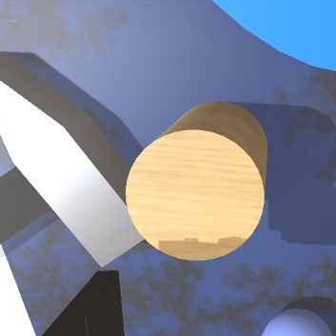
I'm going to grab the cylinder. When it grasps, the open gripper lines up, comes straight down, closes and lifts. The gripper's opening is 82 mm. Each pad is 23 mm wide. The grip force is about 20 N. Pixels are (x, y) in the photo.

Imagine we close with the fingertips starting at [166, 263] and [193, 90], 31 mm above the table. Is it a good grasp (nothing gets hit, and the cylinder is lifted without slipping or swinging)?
Yes
